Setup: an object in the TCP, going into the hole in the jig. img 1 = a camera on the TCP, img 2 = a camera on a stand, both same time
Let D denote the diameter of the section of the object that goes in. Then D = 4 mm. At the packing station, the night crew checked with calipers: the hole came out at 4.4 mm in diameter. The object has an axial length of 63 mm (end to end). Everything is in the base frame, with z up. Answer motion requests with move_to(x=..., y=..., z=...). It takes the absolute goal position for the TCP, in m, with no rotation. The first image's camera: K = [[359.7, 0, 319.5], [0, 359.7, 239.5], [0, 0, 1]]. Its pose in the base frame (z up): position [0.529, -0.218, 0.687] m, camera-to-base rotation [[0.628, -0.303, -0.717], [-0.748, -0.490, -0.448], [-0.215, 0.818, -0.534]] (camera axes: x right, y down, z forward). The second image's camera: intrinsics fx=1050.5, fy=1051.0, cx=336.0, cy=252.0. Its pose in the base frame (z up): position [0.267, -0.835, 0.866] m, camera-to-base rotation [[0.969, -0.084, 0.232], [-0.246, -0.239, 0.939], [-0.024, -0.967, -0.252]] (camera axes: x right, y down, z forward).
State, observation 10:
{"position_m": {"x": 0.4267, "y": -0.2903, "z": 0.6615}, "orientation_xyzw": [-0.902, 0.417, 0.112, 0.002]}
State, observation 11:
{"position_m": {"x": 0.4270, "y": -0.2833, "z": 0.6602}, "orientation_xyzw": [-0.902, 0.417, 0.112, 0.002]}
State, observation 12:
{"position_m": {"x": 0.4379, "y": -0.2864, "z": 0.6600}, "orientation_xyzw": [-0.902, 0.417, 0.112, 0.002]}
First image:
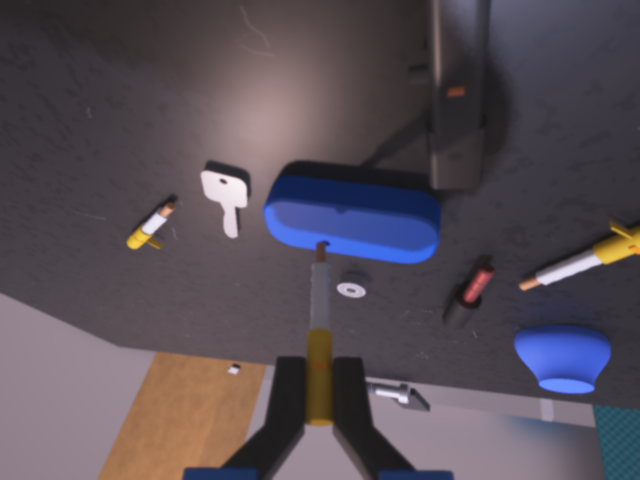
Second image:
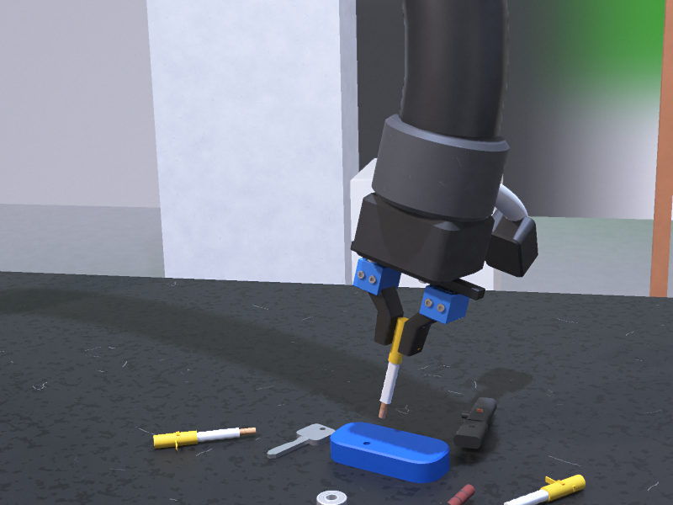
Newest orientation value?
[-0.902, 0.417, 0.112, 0.002]
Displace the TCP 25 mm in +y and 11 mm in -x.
move_to(x=0.4269, y=-0.2614, z=0.6600)
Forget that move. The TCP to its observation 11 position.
move_to(x=0.4270, y=-0.2833, z=0.6602)
